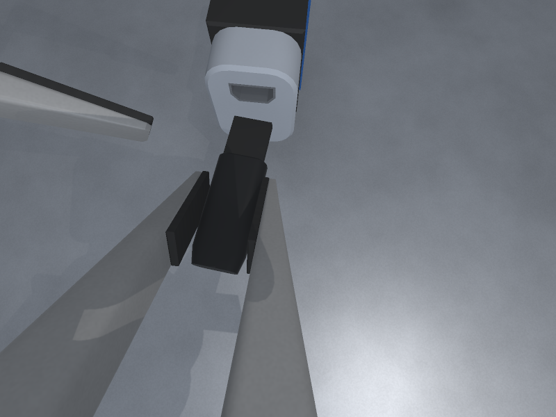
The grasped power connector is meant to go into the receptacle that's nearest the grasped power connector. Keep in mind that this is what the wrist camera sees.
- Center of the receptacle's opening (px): (252,94)
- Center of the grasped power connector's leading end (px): (253,124)
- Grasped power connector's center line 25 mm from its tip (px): (238,181)
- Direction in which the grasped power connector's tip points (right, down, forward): [0.20, -0.93, 0.31]
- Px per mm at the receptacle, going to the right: 2.6
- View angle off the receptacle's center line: 52.7°
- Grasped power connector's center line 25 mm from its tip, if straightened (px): (245,182)
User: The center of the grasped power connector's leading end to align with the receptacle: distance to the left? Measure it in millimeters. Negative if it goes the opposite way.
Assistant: 2.2
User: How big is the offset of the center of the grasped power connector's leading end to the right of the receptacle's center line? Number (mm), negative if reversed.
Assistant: 2.2
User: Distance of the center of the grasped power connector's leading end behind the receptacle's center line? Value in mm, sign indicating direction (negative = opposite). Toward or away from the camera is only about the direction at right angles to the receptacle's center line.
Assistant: 6.3
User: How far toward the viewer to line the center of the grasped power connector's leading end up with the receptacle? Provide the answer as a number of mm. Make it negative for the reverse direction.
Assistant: 6.3
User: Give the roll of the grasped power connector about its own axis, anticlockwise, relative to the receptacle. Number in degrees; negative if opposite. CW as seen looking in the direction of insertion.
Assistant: -0.2
